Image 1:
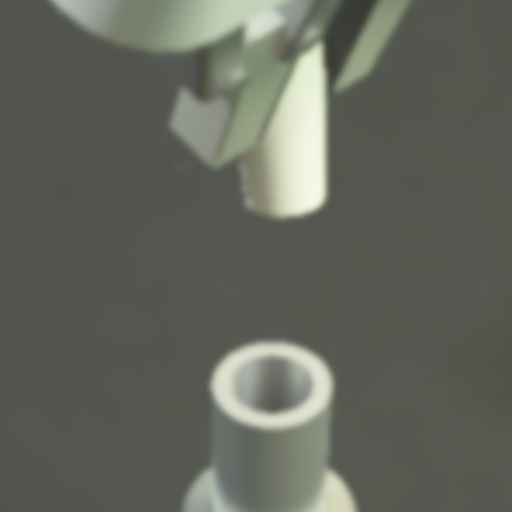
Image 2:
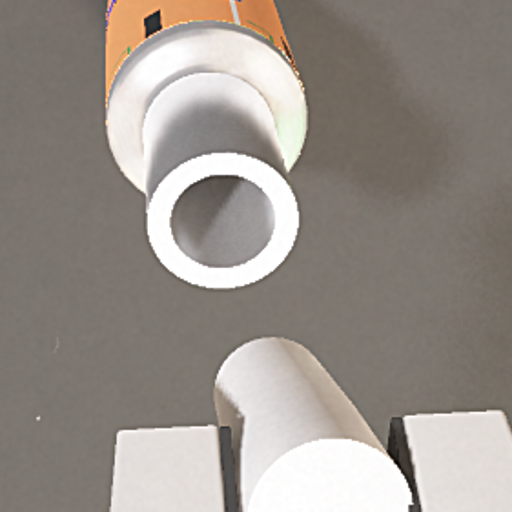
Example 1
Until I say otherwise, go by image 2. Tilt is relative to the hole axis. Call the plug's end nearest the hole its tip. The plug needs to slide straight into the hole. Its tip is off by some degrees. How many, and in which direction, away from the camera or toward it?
11 degrees, away from the camera.
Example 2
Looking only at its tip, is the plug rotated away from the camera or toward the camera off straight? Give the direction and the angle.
Away from the camera, 11°
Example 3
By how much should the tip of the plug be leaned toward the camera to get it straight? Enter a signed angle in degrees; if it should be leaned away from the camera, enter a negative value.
11°
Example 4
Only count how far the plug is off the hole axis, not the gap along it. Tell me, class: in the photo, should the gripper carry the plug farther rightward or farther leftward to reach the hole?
It should carry it farther leftward.
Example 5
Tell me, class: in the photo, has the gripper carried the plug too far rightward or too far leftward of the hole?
It has carried it too far rightward.
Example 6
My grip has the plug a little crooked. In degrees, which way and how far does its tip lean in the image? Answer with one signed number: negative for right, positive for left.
7°
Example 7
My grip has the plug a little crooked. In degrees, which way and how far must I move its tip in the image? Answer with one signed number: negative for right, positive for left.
-7°
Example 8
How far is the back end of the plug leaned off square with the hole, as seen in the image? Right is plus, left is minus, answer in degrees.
7°
